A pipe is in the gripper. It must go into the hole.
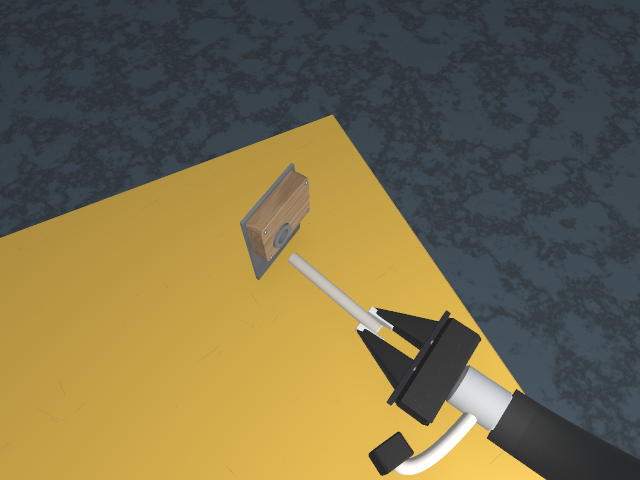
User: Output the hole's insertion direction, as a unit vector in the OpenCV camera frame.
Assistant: [-0.84, -0.47, 0.28]
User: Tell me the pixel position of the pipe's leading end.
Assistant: [292, 257]
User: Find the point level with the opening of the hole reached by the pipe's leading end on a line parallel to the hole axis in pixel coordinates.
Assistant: [287, 254]
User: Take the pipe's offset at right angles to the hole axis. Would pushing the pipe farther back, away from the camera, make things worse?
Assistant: Yes
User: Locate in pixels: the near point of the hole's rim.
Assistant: [281, 234]
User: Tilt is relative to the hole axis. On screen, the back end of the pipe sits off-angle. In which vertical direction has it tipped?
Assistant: Down
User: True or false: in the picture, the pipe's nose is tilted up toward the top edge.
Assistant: True
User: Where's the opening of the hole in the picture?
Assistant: [283, 236]
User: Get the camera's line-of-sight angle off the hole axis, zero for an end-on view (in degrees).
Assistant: 70
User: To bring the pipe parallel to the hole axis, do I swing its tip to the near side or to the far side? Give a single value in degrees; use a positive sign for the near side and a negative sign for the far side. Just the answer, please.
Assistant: +4
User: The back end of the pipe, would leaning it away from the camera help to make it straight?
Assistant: Yes
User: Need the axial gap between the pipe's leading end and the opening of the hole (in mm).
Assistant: 8
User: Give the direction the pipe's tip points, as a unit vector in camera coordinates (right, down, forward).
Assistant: [-0.73, -0.59, 0.34]
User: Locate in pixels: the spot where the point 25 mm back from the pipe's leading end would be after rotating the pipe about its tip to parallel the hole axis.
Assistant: [310, 268]
